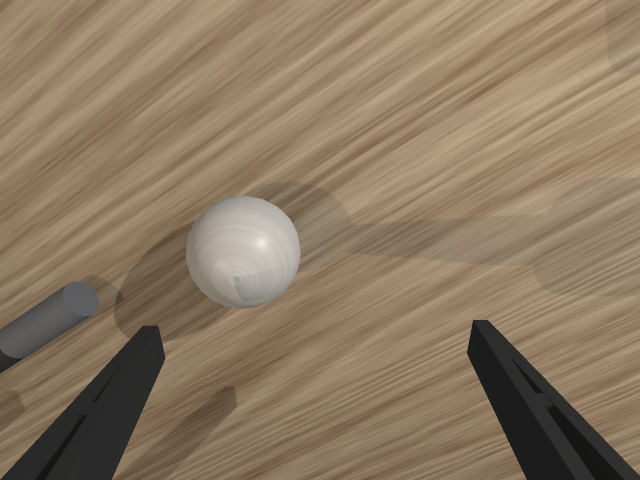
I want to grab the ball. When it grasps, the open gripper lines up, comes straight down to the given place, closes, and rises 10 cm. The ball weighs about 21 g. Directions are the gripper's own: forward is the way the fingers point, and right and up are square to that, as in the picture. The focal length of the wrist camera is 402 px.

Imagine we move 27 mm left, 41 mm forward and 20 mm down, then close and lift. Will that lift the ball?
No.

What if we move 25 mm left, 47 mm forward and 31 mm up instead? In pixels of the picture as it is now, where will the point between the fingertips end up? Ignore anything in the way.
(239, 177)

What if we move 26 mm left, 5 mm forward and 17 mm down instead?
(230, 377)

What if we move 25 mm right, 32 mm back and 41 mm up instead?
(483, 257)

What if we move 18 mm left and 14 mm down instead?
(254, 380)
